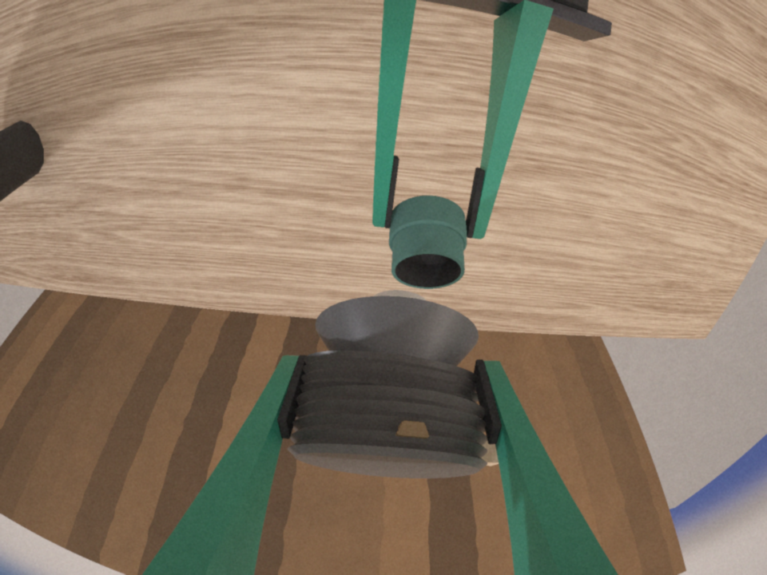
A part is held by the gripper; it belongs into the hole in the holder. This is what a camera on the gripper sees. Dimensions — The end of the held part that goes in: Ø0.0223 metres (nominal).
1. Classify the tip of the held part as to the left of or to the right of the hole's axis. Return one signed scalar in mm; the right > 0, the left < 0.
-9

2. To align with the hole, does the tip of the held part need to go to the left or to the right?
right

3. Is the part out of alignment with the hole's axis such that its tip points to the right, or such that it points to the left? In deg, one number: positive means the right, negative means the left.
1

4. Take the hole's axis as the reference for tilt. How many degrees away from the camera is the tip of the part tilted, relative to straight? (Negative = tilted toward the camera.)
5°

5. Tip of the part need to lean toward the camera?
Yes

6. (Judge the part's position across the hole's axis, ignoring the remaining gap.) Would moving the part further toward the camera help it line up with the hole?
No

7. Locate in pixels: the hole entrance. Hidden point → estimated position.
(428, 271)

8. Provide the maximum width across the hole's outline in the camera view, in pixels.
66

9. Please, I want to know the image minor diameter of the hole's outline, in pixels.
33

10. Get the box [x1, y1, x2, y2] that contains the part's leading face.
[368, 290, 429, 320]

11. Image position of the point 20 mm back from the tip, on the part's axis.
(394, 368)

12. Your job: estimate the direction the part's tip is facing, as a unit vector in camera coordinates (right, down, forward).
[0.08, -0.84, 0.54]

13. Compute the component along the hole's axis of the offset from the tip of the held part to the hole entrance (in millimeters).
20

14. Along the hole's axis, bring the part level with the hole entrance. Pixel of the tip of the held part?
(401, 249)
